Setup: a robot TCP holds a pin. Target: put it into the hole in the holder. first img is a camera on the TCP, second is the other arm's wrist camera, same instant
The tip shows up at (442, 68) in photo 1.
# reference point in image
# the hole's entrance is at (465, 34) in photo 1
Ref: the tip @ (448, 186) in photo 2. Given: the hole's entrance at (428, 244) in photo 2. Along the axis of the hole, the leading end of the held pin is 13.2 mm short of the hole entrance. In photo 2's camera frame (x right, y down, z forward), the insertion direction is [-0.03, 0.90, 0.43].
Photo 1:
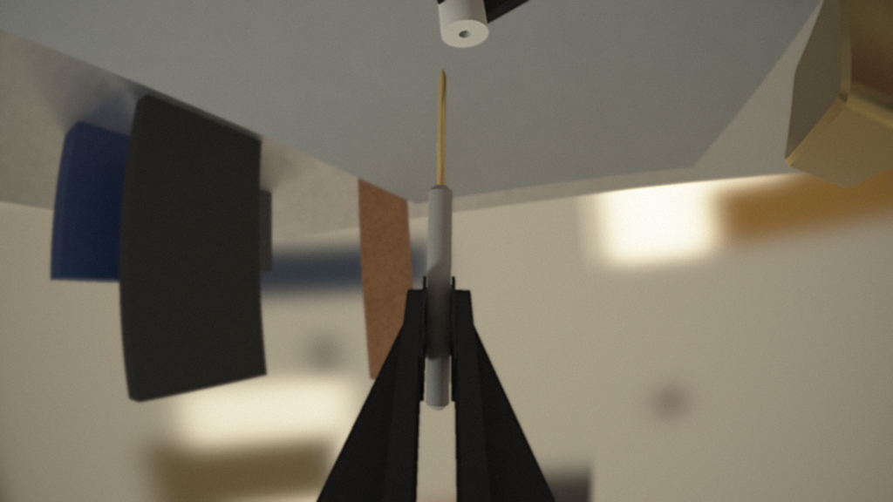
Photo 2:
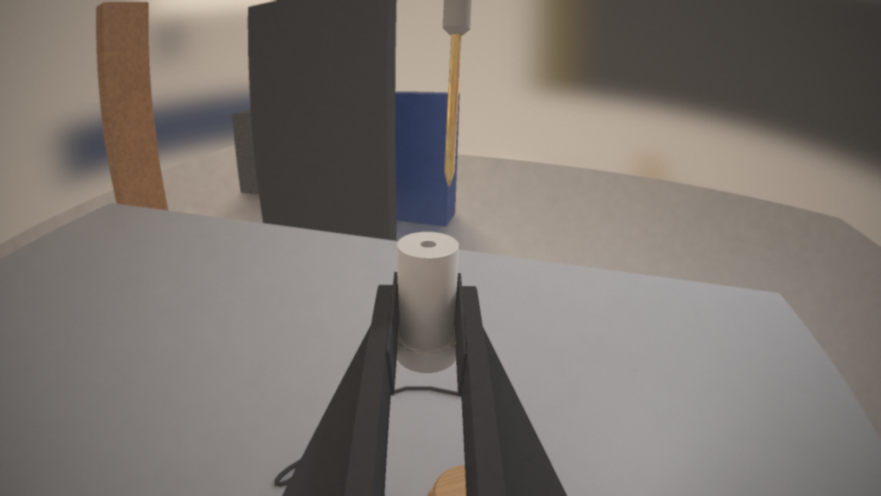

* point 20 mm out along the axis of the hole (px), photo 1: (471, 85)
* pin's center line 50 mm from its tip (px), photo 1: (439, 227)
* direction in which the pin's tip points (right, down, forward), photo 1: [0.01, -1.00, 0.07]
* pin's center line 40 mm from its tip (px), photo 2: (456, 27)
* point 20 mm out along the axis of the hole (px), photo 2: (429, 165)
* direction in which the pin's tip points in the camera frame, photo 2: [-0.04, 0.94, 0.34]
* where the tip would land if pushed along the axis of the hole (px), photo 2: (446, 234)
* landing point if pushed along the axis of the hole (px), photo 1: (439, 35)
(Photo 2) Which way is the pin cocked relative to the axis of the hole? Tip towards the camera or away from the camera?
towards
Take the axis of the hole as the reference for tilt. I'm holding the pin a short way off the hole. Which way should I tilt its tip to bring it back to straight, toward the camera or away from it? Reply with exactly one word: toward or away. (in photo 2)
away
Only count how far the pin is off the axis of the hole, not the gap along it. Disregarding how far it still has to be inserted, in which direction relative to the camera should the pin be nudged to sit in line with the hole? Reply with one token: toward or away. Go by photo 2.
toward
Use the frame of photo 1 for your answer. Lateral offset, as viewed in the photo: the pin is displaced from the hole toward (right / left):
Left
